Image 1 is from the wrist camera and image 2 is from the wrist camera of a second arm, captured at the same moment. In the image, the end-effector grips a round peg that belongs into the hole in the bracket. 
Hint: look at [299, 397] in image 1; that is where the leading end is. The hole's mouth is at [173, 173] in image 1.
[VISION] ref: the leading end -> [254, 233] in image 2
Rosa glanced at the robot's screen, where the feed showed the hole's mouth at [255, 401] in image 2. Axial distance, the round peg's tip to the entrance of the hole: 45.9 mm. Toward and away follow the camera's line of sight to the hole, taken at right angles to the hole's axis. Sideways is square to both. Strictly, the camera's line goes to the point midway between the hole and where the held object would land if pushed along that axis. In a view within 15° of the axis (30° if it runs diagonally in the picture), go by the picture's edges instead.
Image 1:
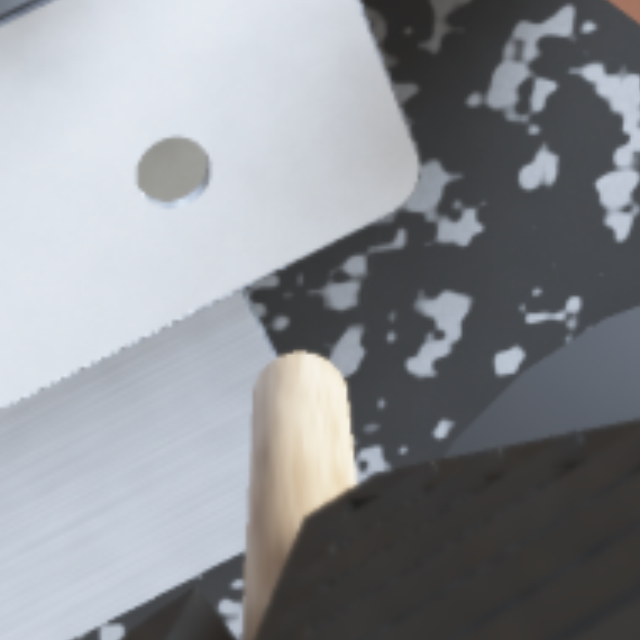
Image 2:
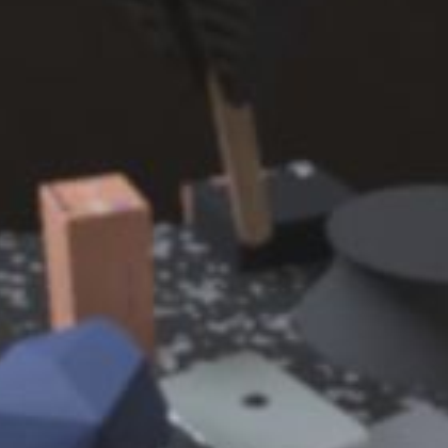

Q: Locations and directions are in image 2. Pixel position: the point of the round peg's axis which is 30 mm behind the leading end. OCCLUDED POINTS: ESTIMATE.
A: [236, 128]
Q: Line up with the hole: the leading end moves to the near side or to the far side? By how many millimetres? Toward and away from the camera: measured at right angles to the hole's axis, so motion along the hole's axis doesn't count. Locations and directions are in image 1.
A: far side, 1 mm
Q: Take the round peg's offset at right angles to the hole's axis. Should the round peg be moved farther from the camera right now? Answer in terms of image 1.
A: Yes
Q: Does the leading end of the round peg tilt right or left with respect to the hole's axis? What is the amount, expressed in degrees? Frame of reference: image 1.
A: right, 9°
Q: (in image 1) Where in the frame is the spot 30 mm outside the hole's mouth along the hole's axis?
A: [254, 309]
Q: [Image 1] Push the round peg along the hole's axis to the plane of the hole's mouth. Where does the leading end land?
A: [166, 169]
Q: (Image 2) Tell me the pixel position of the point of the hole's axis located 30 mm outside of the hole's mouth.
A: [255, 293]
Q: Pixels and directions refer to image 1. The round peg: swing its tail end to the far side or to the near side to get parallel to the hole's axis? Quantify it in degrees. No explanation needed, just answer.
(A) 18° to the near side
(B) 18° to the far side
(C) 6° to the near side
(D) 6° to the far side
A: B
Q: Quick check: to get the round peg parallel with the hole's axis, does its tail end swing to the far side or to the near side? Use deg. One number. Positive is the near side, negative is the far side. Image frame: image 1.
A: -18
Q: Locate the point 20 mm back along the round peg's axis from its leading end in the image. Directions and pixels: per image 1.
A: [302, 490]
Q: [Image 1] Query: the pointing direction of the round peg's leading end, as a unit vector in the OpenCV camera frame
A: [-0.01, -0.32, 0.95]
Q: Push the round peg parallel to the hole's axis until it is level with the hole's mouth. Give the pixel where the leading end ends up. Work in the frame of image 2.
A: [254, 402]
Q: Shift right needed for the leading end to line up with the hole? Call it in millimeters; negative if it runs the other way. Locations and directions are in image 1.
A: 0
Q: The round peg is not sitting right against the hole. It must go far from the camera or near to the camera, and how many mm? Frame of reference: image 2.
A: Far from the camera, by 1 mm.
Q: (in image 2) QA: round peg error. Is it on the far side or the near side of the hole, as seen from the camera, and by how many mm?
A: Near side, 1 mm
